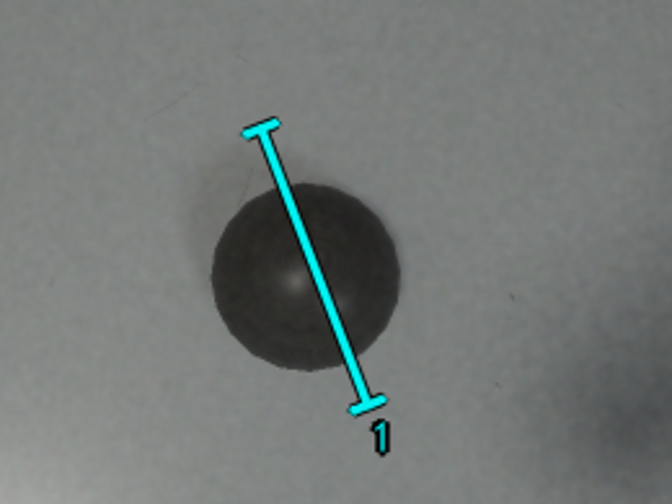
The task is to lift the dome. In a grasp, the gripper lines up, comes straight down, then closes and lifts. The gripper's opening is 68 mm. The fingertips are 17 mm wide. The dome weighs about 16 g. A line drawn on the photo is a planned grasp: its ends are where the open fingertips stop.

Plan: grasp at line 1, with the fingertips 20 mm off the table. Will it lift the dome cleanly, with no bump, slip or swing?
No.
